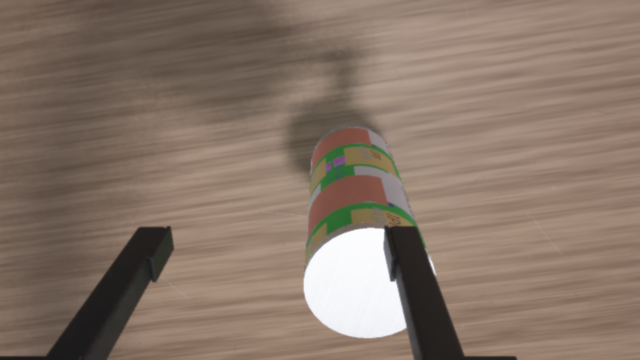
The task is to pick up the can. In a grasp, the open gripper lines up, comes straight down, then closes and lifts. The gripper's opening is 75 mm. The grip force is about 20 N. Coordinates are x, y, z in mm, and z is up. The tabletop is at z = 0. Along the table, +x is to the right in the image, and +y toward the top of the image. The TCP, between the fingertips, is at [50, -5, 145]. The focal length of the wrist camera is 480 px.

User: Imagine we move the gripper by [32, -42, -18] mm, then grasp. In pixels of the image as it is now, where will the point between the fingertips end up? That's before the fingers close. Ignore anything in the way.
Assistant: [361, 301]

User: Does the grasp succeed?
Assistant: Yes.

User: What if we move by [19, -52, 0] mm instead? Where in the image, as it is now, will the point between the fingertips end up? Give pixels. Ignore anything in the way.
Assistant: [329, 350]

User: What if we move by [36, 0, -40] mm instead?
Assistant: [368, 190]

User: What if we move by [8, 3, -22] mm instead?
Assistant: [302, 202]

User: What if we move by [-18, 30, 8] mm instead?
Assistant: [214, 167]
